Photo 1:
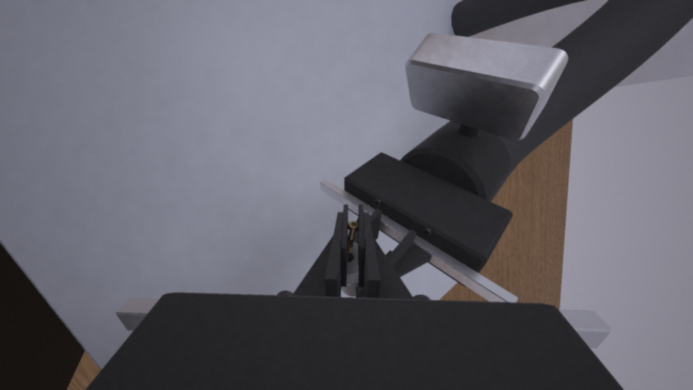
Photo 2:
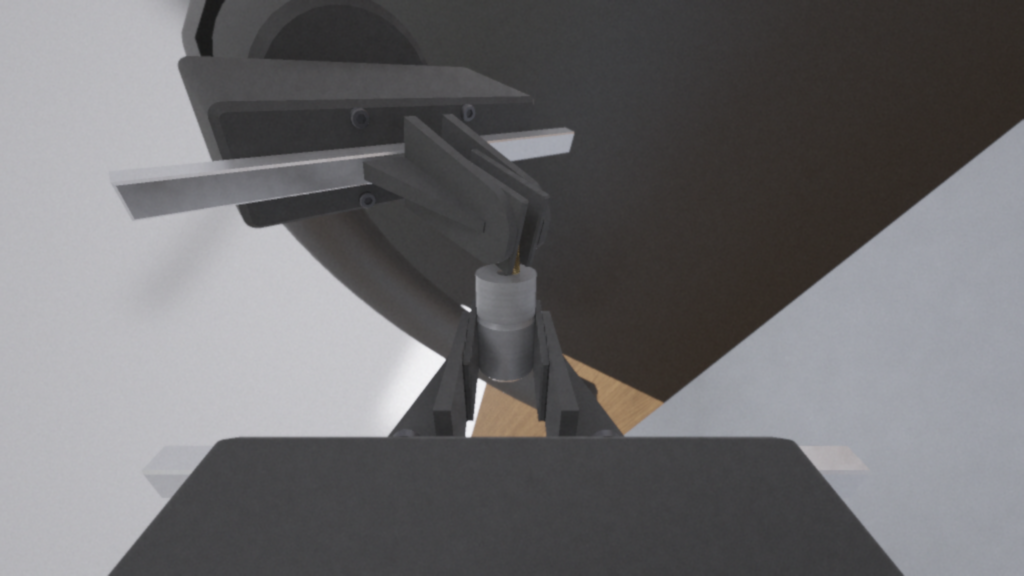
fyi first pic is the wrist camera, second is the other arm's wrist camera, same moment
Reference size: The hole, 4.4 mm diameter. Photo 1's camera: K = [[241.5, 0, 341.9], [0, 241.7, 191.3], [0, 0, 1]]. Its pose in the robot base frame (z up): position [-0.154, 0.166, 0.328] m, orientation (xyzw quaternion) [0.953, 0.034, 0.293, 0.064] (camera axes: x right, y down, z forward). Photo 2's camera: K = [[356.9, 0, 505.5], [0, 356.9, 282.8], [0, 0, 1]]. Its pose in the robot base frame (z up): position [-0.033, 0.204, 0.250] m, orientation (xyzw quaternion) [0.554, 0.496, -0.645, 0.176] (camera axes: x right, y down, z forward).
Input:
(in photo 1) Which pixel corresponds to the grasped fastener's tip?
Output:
(349, 249)
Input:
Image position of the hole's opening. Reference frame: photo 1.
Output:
(349, 257)
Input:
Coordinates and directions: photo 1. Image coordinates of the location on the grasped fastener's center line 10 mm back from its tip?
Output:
(351, 235)
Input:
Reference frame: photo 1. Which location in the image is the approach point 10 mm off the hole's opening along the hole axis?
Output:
(347, 246)
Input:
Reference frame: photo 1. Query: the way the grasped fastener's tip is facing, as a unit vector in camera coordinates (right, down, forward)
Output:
[-0.10, 0.77, 0.63]
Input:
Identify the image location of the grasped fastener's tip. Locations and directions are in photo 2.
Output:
(514, 271)
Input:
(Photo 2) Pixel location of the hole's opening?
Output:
(506, 272)
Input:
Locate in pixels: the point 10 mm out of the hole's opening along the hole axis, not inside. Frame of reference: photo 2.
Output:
(506, 236)
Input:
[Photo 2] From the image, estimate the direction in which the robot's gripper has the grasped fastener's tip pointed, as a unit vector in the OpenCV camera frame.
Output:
[0.05, 0.81, 0.58]
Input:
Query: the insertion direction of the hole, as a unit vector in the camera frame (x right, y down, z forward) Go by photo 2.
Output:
[0.00, 0.93, 0.36]
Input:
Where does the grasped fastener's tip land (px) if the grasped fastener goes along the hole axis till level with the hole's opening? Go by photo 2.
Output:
(514, 275)
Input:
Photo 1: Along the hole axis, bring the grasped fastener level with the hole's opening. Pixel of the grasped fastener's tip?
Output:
(349, 250)
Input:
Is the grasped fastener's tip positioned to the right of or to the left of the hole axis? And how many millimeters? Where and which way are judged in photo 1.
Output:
right, 0.6 mm
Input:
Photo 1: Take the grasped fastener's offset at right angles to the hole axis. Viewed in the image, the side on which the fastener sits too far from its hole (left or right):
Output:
Right
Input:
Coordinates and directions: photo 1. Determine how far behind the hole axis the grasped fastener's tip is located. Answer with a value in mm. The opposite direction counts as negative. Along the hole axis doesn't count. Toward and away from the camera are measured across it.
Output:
+3.3
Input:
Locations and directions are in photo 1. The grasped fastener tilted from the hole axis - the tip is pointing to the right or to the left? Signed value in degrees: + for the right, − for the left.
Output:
-13
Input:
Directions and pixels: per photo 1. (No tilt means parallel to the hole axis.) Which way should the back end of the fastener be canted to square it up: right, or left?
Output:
It should be canted left.
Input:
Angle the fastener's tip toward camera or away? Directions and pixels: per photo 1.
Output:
away
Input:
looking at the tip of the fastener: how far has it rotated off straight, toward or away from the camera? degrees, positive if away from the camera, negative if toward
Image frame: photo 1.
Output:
-7°
